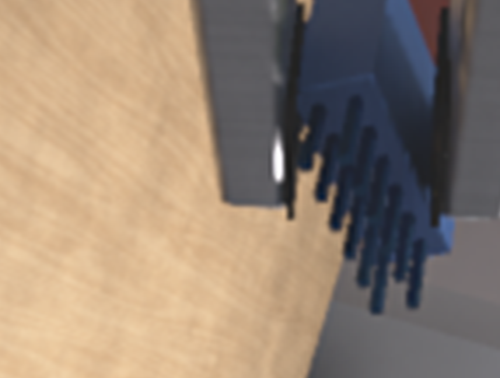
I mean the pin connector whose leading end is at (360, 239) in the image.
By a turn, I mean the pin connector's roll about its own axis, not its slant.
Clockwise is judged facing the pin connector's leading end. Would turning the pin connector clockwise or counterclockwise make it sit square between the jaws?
Clockwise
